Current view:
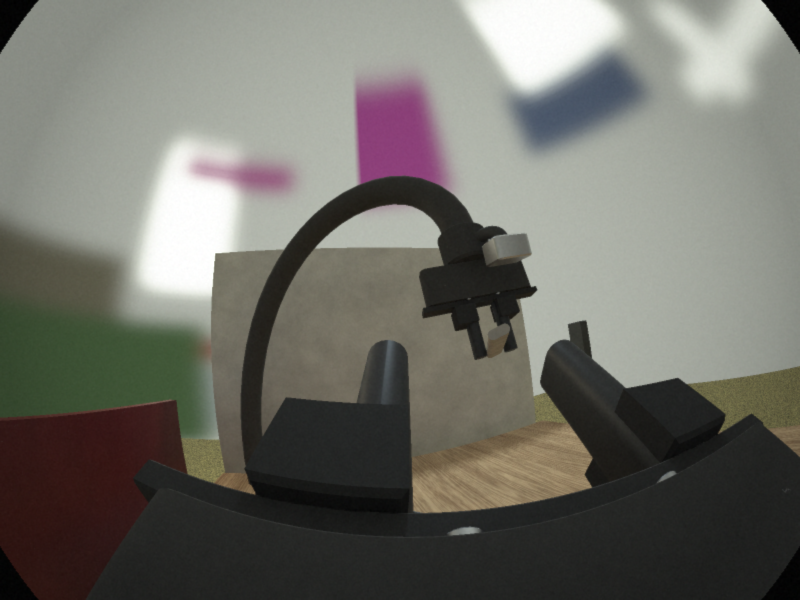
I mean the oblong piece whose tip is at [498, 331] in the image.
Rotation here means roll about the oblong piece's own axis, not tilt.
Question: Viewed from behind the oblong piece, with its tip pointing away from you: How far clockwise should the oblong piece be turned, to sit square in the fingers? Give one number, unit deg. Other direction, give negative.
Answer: -10.5
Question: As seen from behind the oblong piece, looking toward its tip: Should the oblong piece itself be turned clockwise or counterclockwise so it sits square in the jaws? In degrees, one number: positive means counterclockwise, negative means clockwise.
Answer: 10.5
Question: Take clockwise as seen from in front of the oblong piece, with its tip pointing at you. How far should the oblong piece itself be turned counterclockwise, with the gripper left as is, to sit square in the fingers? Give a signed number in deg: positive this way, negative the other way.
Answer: -10.5
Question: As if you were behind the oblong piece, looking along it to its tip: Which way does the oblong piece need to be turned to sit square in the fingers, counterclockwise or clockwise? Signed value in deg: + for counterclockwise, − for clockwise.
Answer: 10.5
